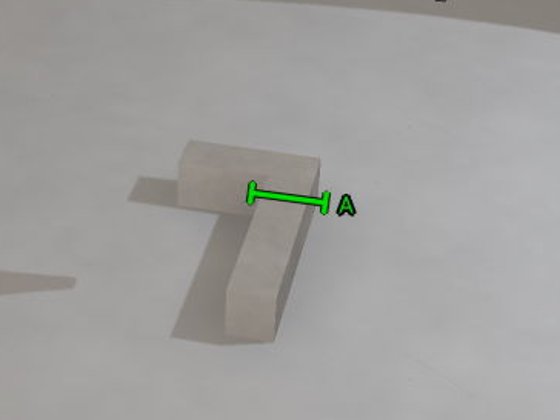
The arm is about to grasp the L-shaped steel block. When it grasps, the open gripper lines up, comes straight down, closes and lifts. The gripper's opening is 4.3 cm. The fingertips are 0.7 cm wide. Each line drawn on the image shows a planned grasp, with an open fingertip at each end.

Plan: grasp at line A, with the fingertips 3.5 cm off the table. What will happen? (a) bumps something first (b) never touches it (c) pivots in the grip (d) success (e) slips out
b
